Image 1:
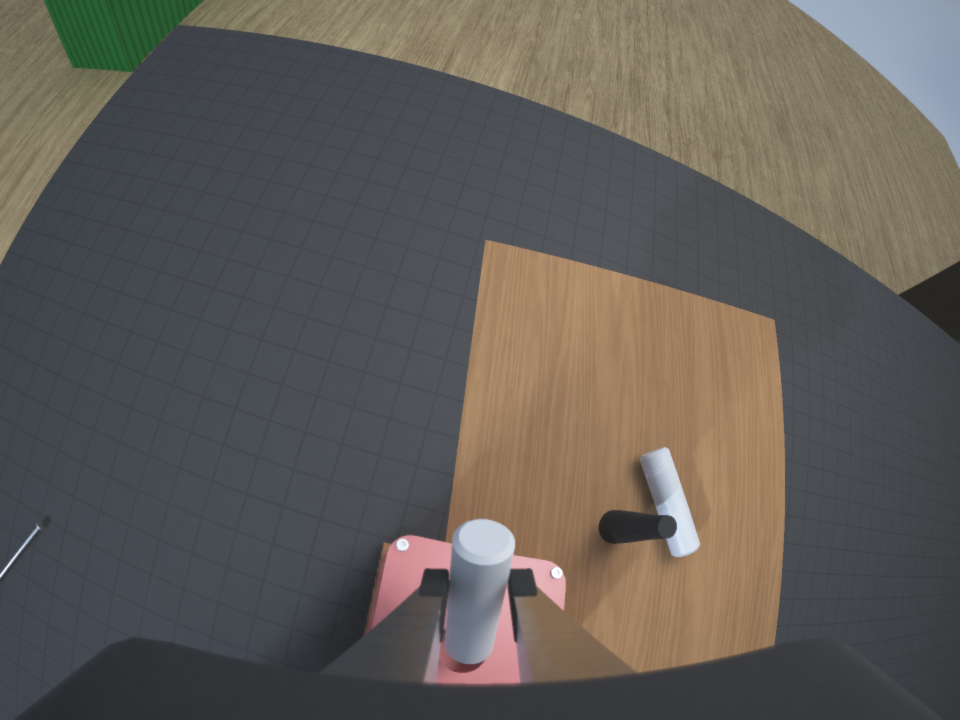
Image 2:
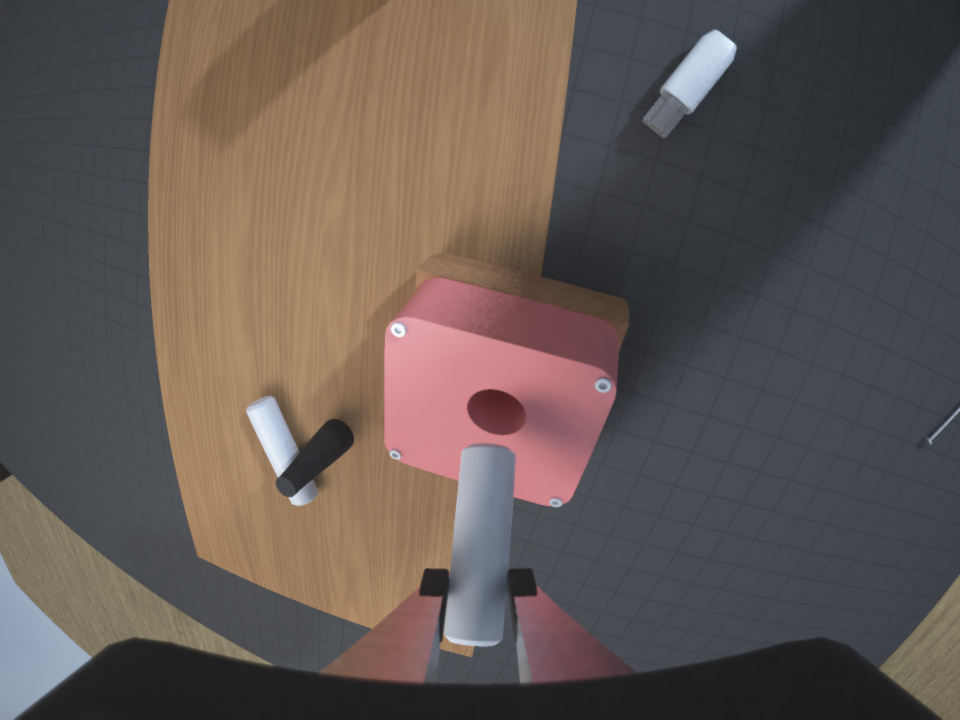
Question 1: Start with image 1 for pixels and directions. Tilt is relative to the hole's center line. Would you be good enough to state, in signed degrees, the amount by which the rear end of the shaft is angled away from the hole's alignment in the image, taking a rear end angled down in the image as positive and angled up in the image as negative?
-29°

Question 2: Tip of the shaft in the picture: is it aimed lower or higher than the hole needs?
lower

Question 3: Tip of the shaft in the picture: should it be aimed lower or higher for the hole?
higher

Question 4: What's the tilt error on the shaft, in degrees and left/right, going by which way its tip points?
9° right

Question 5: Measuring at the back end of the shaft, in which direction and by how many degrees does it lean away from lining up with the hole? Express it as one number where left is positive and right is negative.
+9°

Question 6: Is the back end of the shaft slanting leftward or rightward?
It slants leftward.

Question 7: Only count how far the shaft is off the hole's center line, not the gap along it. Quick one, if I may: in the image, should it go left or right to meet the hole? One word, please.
right
